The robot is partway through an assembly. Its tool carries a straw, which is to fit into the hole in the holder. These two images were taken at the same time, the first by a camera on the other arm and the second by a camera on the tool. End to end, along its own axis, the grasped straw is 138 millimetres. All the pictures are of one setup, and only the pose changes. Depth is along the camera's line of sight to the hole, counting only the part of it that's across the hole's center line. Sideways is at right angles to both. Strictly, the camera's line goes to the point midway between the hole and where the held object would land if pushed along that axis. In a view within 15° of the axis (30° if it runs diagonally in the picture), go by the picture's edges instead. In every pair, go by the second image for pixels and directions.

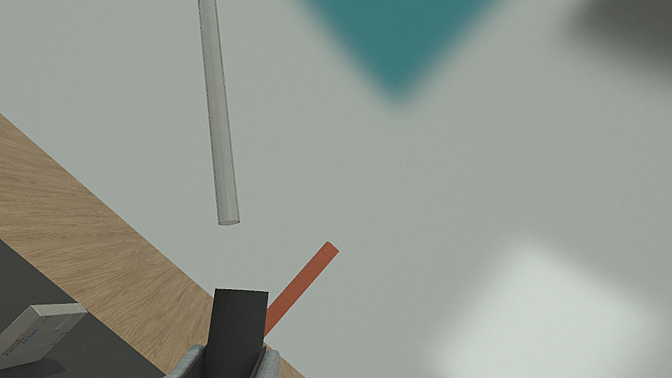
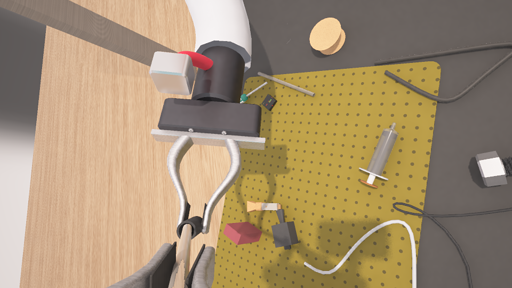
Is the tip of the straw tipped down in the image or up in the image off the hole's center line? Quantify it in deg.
Up, 7 deg
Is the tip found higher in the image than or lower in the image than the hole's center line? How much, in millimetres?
Higher, 1.4 mm

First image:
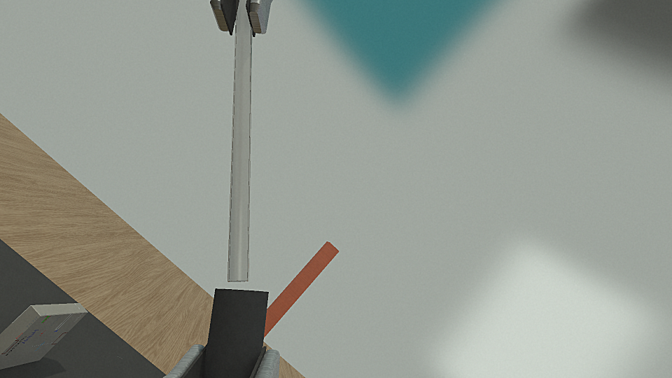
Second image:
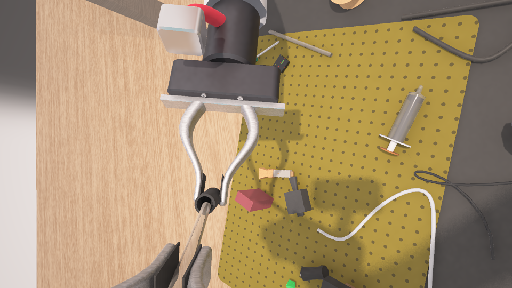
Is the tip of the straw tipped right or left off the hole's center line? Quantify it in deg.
Left, 7 deg
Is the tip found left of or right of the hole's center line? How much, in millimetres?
Right, 1.8 mm

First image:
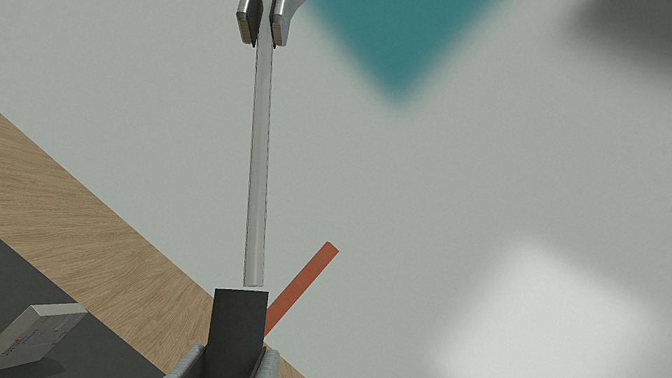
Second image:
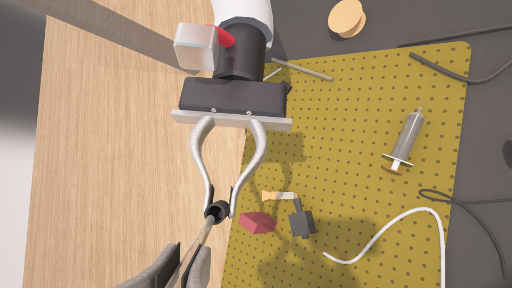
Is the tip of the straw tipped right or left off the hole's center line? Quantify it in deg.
Left, 5 deg
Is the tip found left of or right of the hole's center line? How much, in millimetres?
Left, 2.8 mm
